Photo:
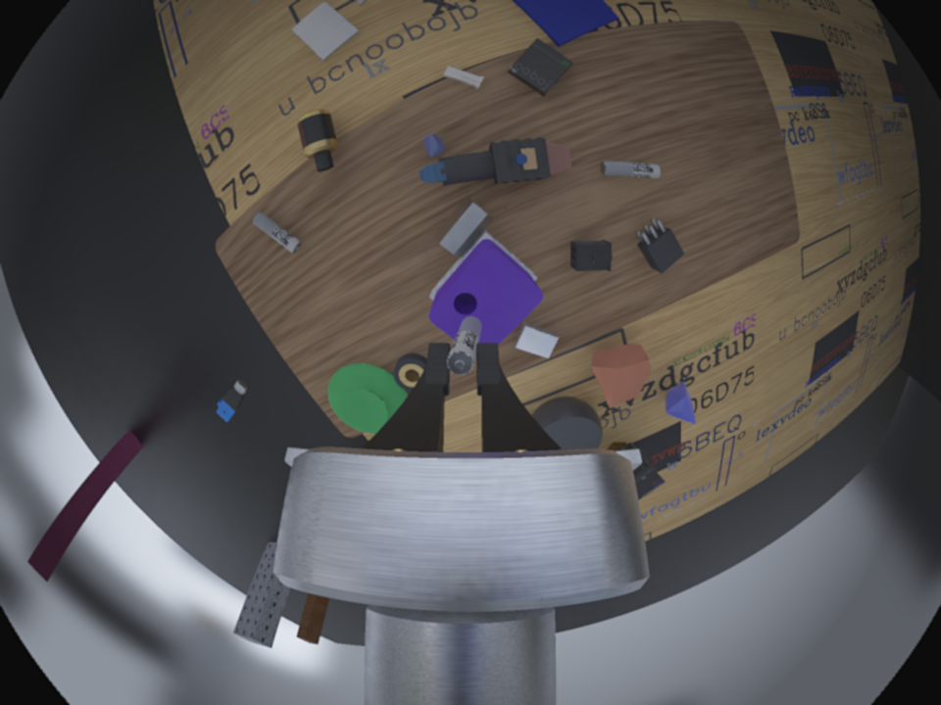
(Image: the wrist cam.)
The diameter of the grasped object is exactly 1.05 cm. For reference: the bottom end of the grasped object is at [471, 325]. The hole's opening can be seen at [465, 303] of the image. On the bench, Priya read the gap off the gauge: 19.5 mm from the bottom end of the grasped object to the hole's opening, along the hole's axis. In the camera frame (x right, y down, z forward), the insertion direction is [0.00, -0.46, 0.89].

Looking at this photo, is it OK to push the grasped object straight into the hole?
Not yet. Tilt the grasped object's tail end 6 degrees right and 3 degrees away from the camera, pivoting on its tip. Move the grasped object 3.6 mm left and 5.2 mm toward the camera. Then guide it straight in.
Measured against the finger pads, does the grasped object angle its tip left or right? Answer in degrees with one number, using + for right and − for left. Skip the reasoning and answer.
6
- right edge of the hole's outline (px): [477, 304]
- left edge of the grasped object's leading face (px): [461, 325]
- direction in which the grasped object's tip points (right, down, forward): [0.11, -0.41, 0.91]
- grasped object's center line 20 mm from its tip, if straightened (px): [471, 342]
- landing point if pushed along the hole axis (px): [471, 312]
